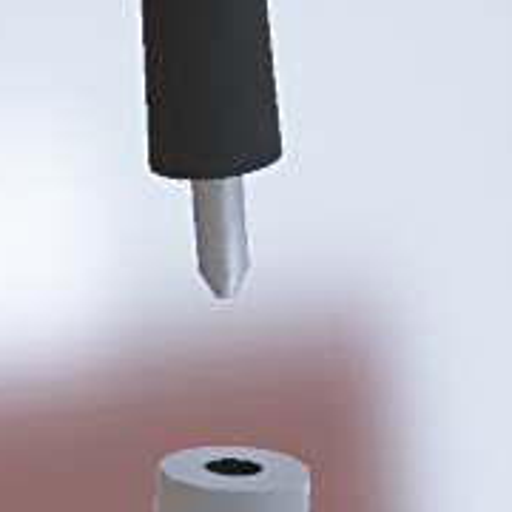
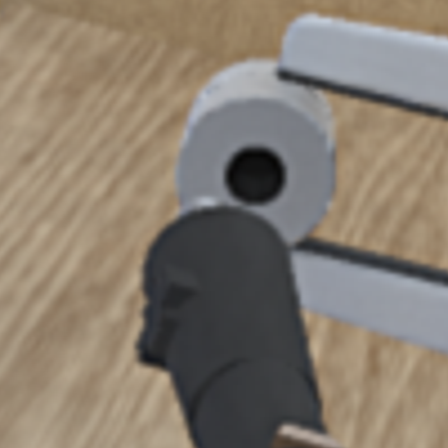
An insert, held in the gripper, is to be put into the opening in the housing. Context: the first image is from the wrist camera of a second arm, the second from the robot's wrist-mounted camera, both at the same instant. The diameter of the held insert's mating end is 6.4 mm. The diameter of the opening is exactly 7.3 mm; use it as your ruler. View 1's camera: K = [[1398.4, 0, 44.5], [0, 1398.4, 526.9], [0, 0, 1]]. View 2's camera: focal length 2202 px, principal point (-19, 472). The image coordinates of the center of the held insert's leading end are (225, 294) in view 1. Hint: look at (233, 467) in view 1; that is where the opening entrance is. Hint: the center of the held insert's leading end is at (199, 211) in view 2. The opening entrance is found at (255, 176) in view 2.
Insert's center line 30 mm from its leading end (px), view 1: (207, 54)
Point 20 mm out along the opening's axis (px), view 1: (241, 314)
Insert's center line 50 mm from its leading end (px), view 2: (254, 416)
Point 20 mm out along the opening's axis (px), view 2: (251, 210)
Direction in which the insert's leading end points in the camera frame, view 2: [-0.02, -0.49, 0.87]
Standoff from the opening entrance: 21.4 mm
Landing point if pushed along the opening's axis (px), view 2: (207, 175)
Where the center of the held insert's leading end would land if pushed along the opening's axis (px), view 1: (217, 454)

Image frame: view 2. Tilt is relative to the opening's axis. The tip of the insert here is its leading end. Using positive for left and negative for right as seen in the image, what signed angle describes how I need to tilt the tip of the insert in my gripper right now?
-9°

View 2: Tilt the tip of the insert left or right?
Right

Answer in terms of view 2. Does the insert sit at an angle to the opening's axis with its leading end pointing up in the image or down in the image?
Up

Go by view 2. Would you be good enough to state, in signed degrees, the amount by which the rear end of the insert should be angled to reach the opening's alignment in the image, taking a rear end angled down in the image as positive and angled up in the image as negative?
-10°

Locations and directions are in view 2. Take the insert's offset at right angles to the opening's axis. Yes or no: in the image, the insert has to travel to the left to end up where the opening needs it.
No

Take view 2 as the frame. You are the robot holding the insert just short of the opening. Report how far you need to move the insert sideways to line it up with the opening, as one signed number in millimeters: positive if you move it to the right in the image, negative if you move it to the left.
+5.9 mm
